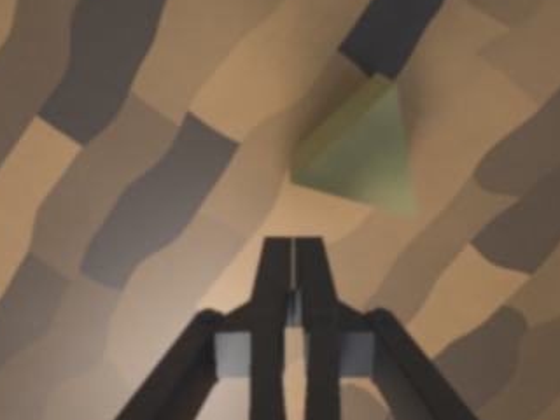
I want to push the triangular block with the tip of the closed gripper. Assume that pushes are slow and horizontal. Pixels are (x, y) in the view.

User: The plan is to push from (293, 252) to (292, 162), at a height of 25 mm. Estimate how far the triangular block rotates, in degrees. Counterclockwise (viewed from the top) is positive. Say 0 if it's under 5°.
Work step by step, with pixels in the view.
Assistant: In the view, it goes mostly up.
The center of mass is at (360, 150). Projected to the push's height, it's at (364, 157).
The push's line passes left of the center of mass.
Pushing up, left of the center of mass, turns it clockwise.
Answer: -30
